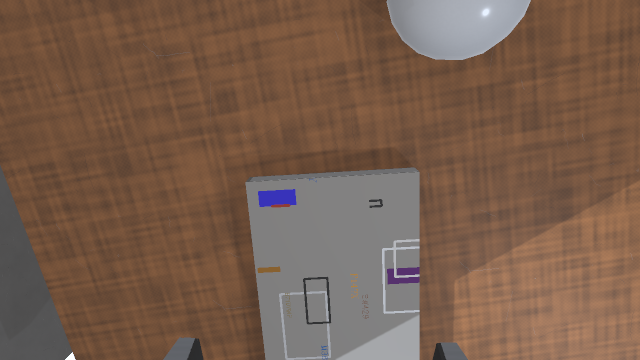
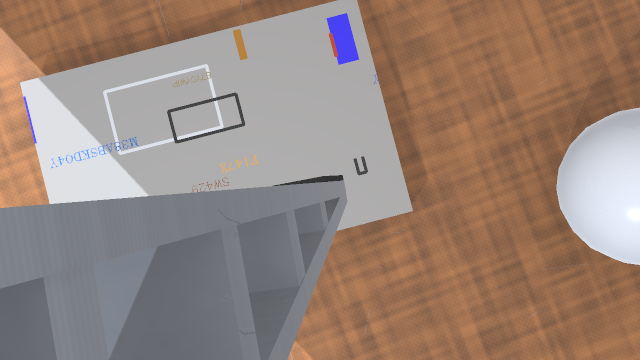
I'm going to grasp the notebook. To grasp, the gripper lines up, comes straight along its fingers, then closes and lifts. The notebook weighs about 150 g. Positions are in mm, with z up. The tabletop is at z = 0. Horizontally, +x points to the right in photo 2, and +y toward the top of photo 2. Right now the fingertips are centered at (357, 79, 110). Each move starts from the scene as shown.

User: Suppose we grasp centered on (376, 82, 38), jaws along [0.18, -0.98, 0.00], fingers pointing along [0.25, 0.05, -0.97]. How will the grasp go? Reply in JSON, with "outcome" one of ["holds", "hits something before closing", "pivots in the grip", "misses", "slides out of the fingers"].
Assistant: {"outcome": "misses"}

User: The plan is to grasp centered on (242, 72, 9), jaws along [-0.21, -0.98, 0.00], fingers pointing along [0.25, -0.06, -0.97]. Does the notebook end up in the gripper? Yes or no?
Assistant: No
